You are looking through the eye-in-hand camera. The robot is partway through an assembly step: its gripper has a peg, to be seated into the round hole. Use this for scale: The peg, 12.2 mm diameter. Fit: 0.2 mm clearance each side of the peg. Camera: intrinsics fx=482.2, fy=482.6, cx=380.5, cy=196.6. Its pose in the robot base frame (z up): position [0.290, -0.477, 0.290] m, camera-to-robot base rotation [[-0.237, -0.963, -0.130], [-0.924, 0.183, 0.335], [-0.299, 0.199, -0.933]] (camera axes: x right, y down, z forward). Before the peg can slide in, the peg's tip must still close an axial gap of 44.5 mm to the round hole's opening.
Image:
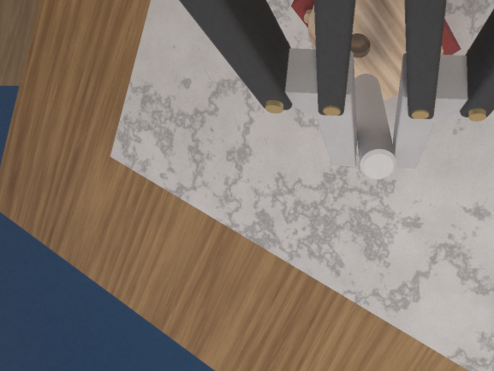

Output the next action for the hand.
Tilt the peg's tail end 6.1° left, pivoting on its leading end. Shift the peg 0.5 cm left. Then push it straight in.
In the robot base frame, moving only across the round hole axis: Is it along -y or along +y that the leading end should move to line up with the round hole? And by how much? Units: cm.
+y, 0.5 cm
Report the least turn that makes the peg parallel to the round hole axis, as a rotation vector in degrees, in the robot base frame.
[-5, 2, -3]
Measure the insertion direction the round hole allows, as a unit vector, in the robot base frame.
[0.50, 0.14, -0.86]
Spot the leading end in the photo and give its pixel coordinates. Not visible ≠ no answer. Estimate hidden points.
(365, 86)
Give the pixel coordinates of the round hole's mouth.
(358, 45)
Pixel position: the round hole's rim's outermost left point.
(345, 44)
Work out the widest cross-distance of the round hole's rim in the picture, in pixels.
25 px
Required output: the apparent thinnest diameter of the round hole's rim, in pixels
24 px
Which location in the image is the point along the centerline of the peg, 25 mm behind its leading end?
(370, 115)
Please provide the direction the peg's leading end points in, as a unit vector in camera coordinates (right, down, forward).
[-0.10, -0.62, 0.78]
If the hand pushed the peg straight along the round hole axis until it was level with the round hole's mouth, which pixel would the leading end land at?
(368, 46)
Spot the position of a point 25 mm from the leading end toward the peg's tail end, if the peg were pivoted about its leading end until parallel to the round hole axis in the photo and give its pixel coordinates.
(363, 115)
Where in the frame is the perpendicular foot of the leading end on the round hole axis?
(353, 85)
